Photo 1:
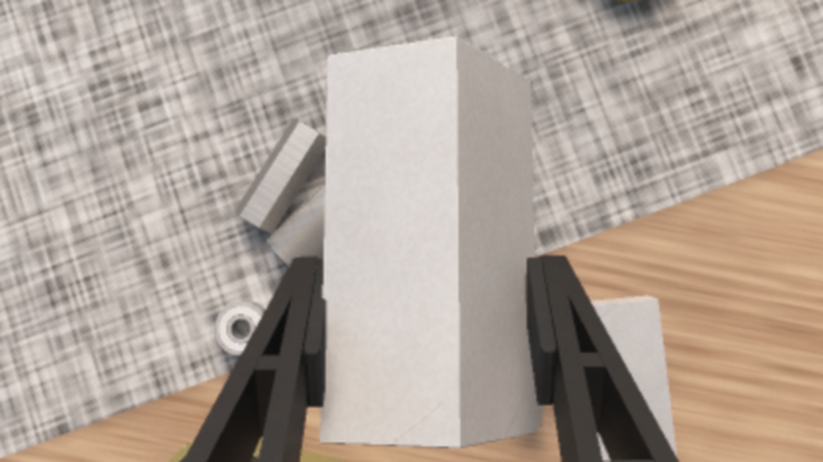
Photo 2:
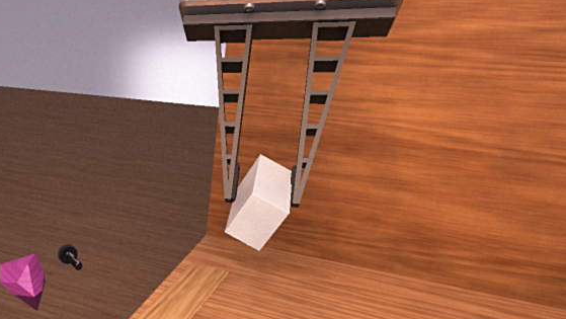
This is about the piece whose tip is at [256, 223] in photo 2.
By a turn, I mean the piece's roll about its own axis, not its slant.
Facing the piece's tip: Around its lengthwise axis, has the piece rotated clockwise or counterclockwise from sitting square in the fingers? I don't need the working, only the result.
Clockwise
